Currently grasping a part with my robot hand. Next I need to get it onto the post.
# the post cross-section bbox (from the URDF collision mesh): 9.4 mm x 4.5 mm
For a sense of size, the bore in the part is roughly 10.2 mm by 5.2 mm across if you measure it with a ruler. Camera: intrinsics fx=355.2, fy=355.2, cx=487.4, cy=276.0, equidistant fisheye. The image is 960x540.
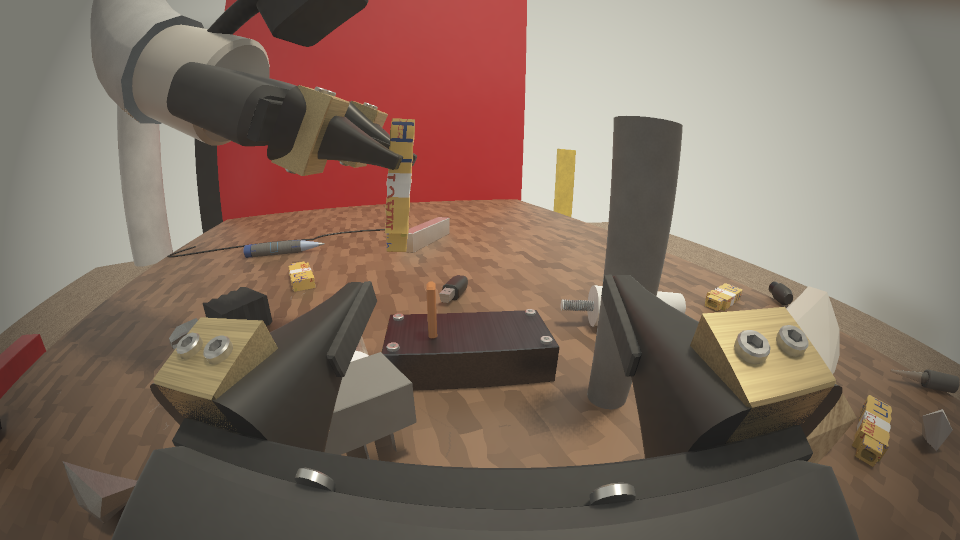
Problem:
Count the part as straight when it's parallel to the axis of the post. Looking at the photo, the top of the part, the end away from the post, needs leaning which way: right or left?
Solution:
left
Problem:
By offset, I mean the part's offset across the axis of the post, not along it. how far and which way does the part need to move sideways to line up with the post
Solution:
15.4 mm right
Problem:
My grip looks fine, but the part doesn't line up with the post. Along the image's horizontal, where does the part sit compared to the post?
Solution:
To the left of it.
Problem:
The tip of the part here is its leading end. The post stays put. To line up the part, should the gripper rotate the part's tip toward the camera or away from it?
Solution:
Rotate the tip 2° away from the camera.
